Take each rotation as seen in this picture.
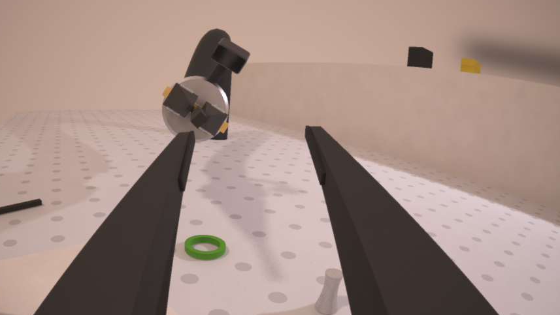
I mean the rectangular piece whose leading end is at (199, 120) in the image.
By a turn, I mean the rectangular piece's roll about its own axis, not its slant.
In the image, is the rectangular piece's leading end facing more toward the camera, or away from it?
toward

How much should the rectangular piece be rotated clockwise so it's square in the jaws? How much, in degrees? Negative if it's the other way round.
-14
